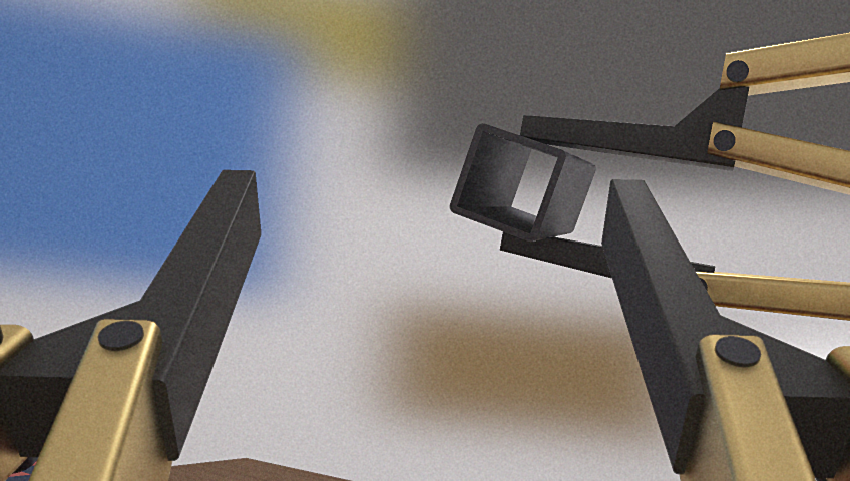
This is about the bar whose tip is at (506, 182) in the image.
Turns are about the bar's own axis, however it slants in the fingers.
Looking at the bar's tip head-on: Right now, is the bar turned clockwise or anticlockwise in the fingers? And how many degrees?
10° clockwise
